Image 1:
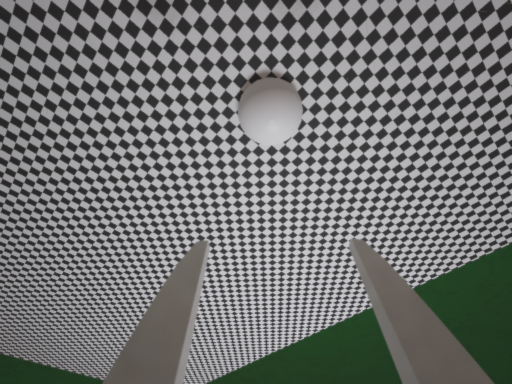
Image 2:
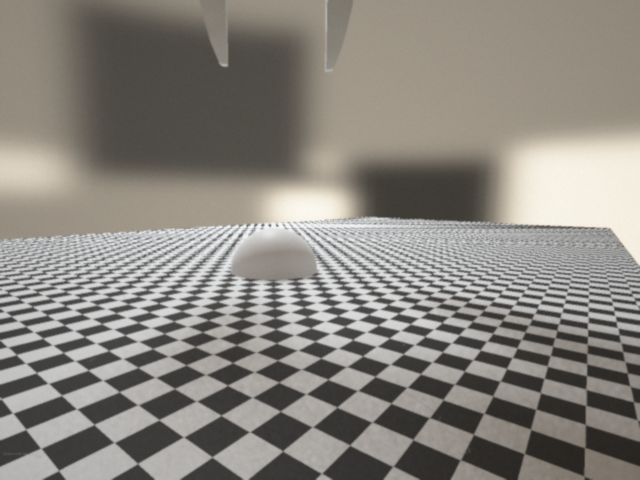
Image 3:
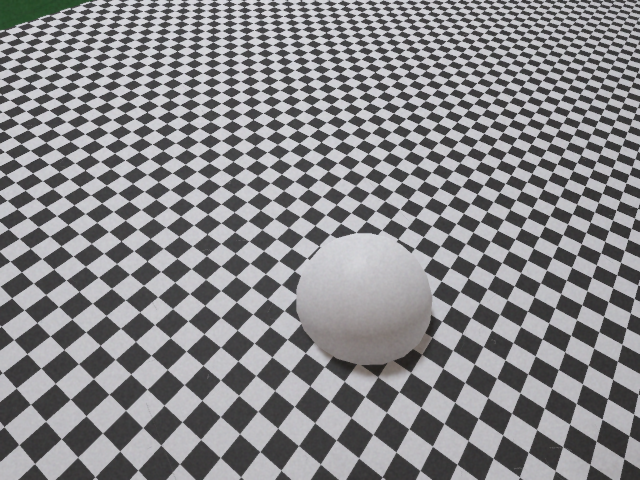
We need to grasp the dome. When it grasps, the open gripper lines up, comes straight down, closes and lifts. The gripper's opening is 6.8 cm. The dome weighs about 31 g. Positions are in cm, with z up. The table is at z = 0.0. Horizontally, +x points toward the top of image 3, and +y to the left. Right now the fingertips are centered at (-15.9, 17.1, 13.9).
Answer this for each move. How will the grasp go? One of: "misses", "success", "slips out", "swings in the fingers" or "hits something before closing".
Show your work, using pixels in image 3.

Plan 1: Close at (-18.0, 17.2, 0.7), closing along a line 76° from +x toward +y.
Open fingertips: (285, 275) and (444, 311)
Their height above the table: 0.7 cm
Way in: clear.
The fingers overlap it by 2.2 cm from their tips.
Width at the pads: 5.5 cm
Once gripped, the pads press on it about 15° from head-on.
Weight: about 31 g
Center of mass: (366, 286), 0.1 cm horizontally from the middle of where it's gripped
The pads can hold that.
Answer: success
